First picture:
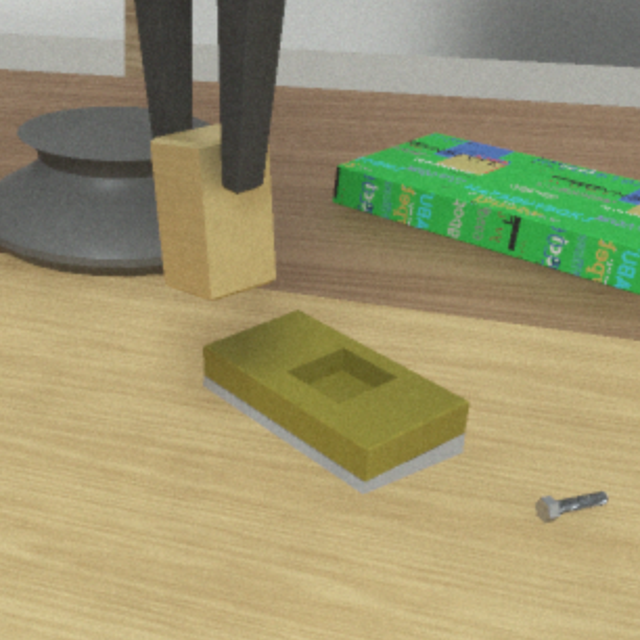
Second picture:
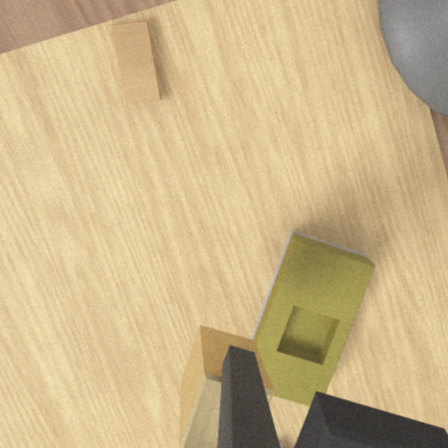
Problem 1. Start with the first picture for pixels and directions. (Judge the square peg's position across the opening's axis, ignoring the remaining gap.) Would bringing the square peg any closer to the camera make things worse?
Yes

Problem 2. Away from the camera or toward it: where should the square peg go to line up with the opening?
Away from it

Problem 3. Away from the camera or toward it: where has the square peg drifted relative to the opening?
Toward it

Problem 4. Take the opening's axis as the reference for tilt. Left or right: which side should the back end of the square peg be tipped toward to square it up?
Right

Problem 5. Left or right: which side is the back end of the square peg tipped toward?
Left

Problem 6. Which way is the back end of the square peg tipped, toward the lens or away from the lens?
Away from the lens

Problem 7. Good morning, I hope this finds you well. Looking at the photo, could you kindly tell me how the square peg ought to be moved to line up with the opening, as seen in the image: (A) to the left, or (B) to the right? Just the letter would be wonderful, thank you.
B

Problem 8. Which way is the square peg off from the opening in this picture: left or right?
left
